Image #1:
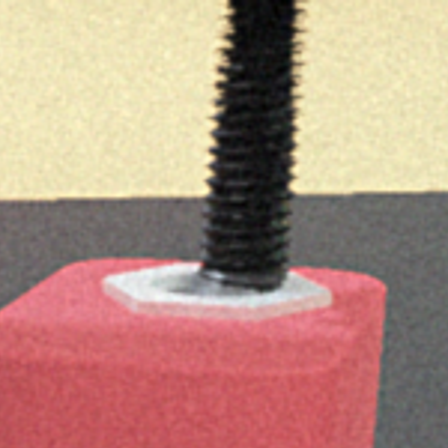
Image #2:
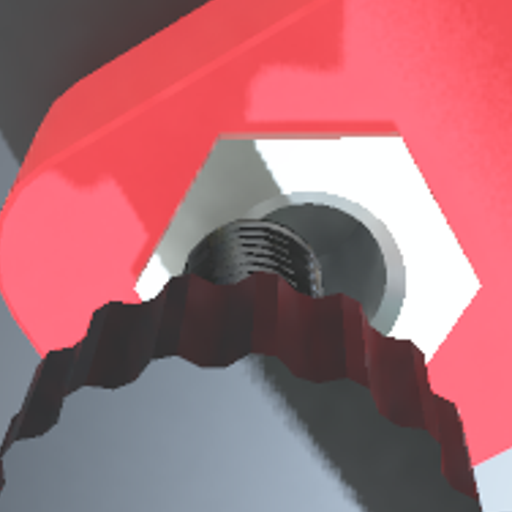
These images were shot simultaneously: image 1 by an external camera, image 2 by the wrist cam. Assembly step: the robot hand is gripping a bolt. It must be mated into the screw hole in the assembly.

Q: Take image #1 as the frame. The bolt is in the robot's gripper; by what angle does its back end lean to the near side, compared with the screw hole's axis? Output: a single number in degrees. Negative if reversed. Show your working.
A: If it were straight, the bolt would be seen about 79° from end-on
It's seen about 81° from end-on
Its back end leans 81 - 79 = 2° to the far side, so its tip points to the near side
Answer: -2
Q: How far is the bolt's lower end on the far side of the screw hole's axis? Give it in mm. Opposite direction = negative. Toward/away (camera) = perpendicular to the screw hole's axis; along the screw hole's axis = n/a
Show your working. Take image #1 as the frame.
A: Image #1: tip at (242, 277), screw hole at (215, 284)
Image #2: tip at (252, 284), screw hole at (307, 286)
Let g be the gap along the axis, d the offset away from image #1's camera, and s the offset to the right in image #1
s ≈ 3.3 mm
In image #1 it looks 0.9 mm out along the axis: 0.98 g + 0.19 d = 0.9
In image #2 it looks -4.5 mm across the axis (right is positive): -0.84 d - 0.54 s = -4.5
Solving: g = 0.3 mm, d = 3.2 mm
Answer: +3.2
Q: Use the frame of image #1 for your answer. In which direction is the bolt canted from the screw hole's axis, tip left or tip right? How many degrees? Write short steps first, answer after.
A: Tip at (242, 277)
30 mm back along its center line: (262, 27)
If it were straight, that would be at (256, 27)
The difference has a component of 5.9 px right
At about 8.36 px/mm, that's 5.9 / 8.36 = 0.7 mm
Its back end leans asin(0.7 / 30) = 1° that way, so its tip points left
Answer: left, 1 deg
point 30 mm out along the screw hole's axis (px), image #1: (229, 32)
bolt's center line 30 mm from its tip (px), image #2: (239, 457)
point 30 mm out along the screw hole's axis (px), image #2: (327, 460)
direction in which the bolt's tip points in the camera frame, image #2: [0.04, -0.46, 0.88]
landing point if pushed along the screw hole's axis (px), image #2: (252, 282)
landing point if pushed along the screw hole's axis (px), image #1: (242, 280)
